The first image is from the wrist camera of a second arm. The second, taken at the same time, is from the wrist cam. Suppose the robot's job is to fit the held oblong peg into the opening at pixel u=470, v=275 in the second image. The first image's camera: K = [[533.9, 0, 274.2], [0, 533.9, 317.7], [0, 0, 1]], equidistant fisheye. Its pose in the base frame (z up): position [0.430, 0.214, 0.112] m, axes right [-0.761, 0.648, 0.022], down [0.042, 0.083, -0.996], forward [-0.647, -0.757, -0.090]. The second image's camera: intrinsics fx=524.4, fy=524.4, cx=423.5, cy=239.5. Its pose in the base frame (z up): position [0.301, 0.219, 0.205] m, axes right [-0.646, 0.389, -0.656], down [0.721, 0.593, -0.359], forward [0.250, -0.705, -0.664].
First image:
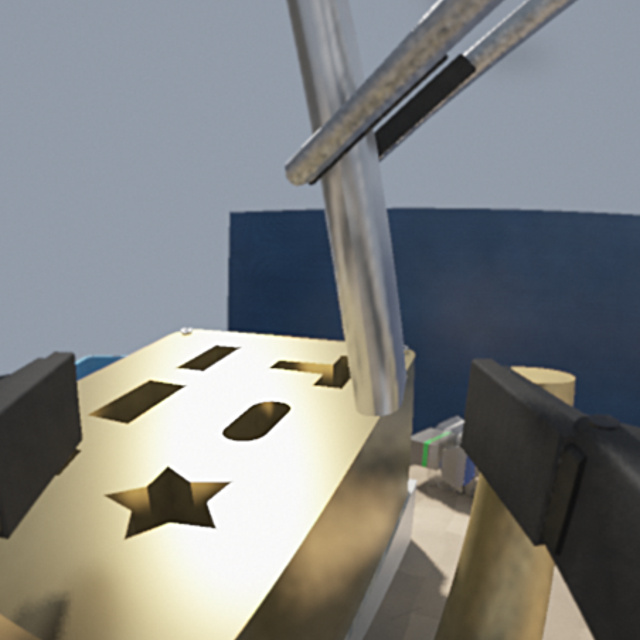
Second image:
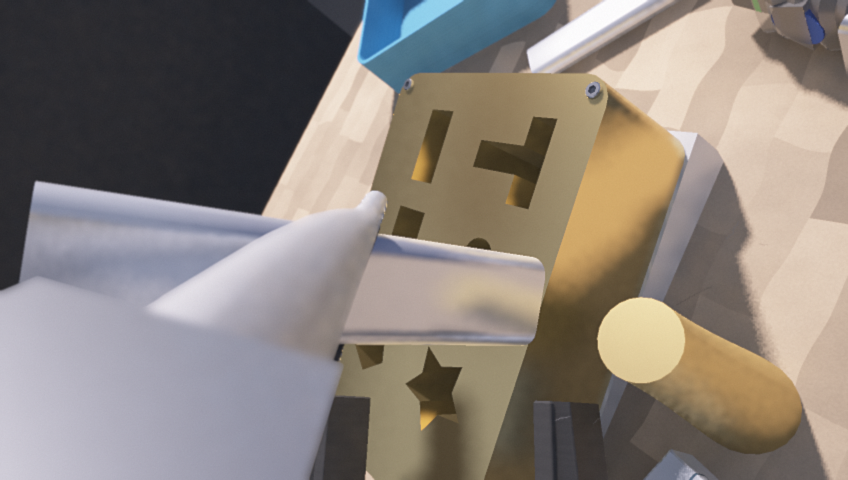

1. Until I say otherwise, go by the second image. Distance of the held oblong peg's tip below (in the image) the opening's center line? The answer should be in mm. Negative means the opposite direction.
4.4

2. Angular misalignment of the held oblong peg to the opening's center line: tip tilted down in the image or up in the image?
up

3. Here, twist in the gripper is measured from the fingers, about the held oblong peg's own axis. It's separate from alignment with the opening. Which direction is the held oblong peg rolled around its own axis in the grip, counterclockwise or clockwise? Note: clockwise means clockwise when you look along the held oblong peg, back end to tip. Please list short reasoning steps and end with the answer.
Across its tip, its midline runs from (518, 344) to (533, 257)
Square in the fingers, that would run from (511, 340) to (541, 260)
So it's rolled about 15° counterclockwise
So: counterclockwise

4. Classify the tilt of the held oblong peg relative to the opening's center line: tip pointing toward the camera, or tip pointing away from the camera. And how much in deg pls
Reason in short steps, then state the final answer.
Tip at (526, 301)
50 mm back along its center line: (370, 288)
If it were straight, that would be at (387, 275)
The difference has a component of 15.5 px away from the camera
At about 2.82 px/mm, that's 15.5 / 2.82 = 5.5 mm
Its back end leans asin(5.5 / 50) = 6° that way, so its tip points toward the camera
So: 6° toward

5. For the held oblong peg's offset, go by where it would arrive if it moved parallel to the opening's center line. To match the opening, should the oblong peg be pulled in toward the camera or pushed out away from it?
Pushed out

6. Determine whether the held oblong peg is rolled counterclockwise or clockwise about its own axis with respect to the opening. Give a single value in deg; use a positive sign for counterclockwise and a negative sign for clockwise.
7

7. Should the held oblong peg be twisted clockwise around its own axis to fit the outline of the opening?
yes
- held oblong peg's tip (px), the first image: (382, 390)
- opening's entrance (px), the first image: (257, 419)
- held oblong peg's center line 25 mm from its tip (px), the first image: (369, 290)
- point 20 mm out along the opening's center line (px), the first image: (252, 348)
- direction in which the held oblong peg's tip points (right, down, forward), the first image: [0.18, 0.94, 0.29]
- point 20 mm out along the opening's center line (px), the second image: (428, 266)
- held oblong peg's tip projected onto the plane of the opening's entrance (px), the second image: (550, 305)
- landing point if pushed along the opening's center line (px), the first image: (381, 435)
